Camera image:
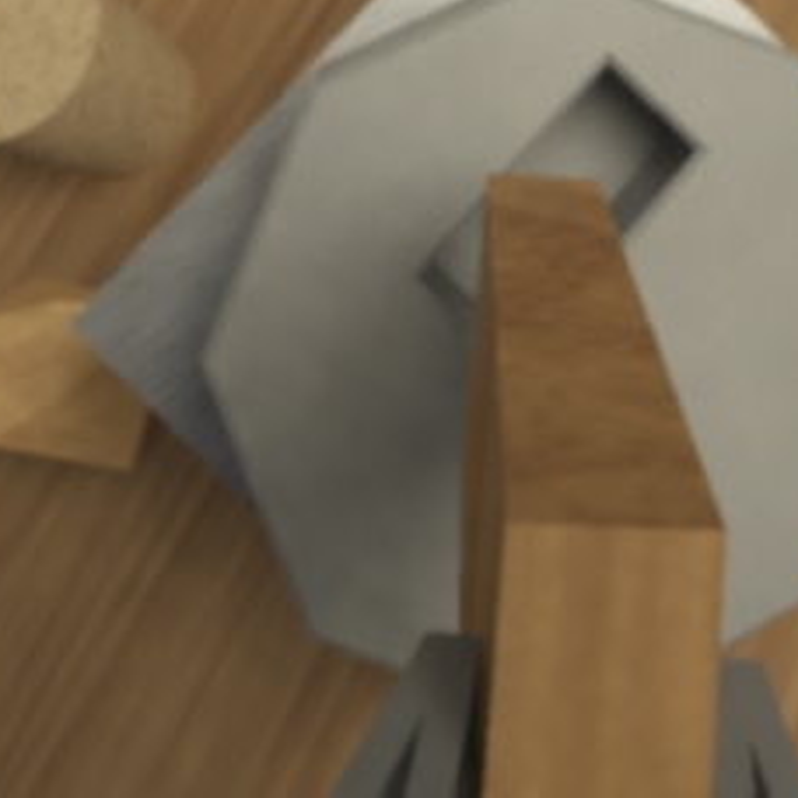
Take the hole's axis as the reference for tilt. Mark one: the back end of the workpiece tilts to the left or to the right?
left
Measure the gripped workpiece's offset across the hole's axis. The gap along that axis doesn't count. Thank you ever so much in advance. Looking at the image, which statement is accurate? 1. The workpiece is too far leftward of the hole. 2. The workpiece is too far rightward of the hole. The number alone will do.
1
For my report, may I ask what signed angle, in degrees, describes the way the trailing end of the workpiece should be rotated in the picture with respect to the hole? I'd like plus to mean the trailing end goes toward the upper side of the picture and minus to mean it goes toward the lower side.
+2°
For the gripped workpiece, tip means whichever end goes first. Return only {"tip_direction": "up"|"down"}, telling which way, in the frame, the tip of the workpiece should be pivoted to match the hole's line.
{"tip_direction": "down"}
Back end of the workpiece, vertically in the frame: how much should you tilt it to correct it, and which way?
2°, up
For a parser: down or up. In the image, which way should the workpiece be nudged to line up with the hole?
up
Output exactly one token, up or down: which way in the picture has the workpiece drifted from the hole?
down
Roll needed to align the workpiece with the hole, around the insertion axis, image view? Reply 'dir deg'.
cw 39
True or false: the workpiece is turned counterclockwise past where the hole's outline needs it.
True
